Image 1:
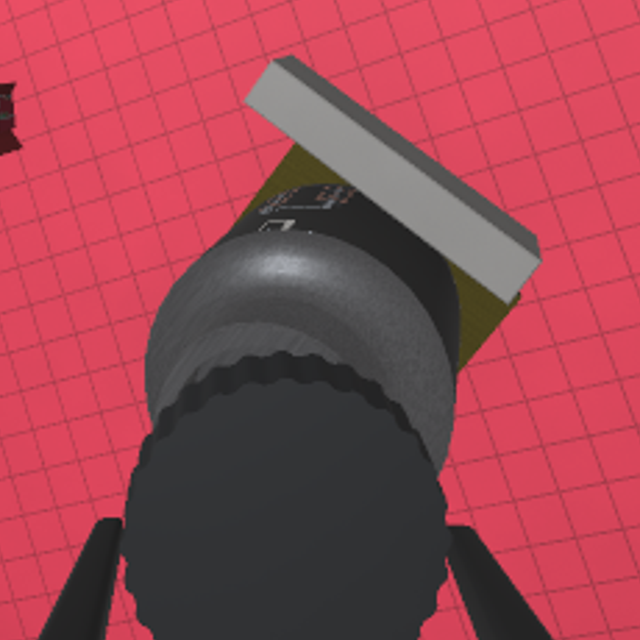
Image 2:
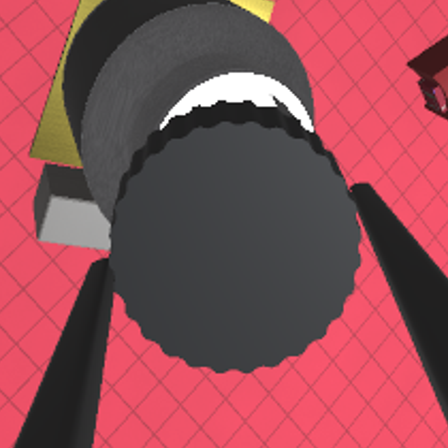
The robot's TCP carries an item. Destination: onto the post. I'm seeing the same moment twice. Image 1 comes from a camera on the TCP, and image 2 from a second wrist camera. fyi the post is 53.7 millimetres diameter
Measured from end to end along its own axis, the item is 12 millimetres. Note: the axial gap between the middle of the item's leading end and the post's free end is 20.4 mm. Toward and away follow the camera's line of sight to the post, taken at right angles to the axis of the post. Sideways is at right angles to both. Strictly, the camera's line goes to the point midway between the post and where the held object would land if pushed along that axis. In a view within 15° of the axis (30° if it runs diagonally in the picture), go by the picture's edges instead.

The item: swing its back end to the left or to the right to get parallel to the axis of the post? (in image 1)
Left

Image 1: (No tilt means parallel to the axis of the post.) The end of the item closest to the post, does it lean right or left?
It leans left.
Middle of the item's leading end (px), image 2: x=232, y=217
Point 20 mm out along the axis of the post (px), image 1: x=238, y=497
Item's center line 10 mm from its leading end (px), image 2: x=235, y=242
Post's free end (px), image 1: x=264, y=446
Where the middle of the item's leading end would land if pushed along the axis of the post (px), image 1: x=303, y=451

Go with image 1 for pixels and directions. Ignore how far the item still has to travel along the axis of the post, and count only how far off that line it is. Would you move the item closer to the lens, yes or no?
No

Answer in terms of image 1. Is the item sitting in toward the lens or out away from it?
in

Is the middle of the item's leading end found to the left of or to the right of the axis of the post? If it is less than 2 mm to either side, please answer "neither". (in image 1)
Right

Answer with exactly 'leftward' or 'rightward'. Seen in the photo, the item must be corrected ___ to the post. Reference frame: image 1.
leftward
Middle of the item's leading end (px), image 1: x=282, y=504
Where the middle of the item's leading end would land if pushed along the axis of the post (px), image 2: x=207, y=181
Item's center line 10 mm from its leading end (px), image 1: x=286, y=537
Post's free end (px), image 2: x=235, y=165
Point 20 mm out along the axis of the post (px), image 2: x=262, y=198
